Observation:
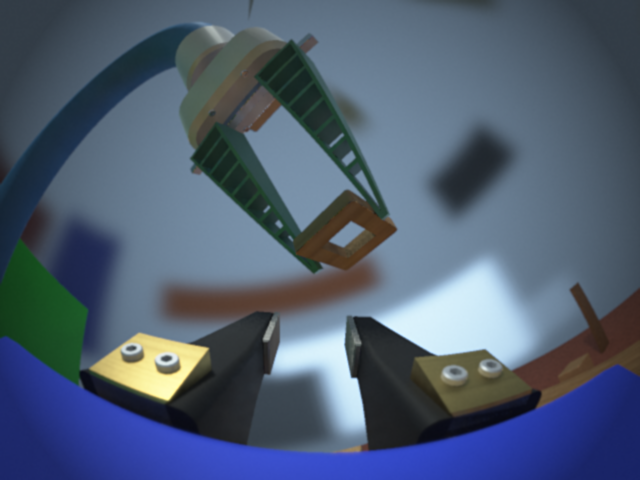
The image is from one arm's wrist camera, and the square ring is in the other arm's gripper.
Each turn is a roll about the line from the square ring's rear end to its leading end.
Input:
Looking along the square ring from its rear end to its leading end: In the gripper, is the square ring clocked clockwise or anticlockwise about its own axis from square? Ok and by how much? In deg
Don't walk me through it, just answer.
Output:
Clockwise, 5.4 degrees
